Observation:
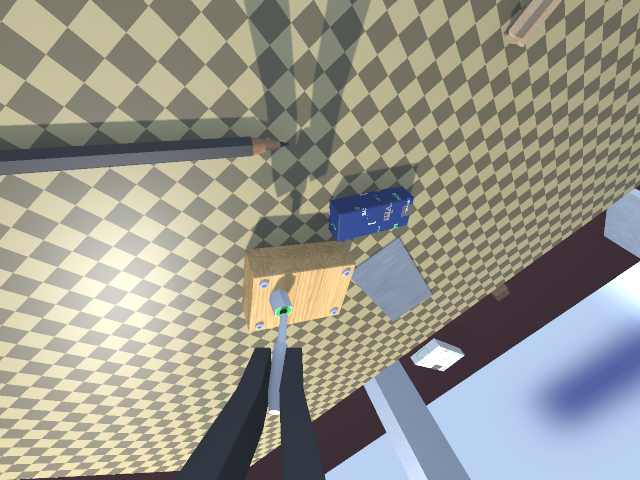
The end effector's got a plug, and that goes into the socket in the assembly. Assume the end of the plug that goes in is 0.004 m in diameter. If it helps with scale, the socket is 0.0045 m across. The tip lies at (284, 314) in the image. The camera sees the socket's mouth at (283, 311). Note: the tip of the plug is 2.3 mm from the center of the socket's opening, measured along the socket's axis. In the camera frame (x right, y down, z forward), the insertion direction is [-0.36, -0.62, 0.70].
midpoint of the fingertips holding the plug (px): (279, 366)
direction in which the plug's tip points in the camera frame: [0.00, -0.66, 0.75]
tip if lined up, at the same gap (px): (284, 315)
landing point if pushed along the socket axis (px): (282, 311)
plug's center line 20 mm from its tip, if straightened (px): (295, 347)
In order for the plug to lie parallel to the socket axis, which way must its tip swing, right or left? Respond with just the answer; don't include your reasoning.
left
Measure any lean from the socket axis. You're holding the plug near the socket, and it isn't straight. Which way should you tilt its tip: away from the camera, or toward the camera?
toward
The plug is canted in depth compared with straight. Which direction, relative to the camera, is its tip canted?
Away from the camera
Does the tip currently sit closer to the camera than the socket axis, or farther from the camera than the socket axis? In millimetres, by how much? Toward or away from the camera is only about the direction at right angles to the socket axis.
0.5 mm closer
